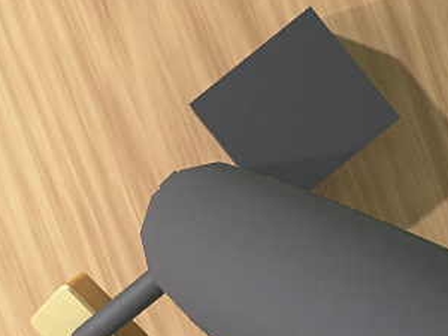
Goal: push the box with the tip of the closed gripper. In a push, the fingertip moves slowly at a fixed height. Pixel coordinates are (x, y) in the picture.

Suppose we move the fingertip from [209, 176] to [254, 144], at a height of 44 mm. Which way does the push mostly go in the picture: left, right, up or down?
right

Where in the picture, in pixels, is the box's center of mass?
[293, 115]

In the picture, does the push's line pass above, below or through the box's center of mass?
Through it

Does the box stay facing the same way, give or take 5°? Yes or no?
Yes
